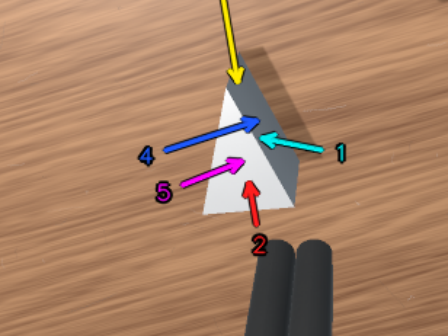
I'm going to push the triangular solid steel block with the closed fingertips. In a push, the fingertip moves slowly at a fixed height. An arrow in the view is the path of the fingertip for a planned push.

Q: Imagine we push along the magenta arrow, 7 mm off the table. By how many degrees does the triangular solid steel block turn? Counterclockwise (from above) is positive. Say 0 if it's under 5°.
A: 30
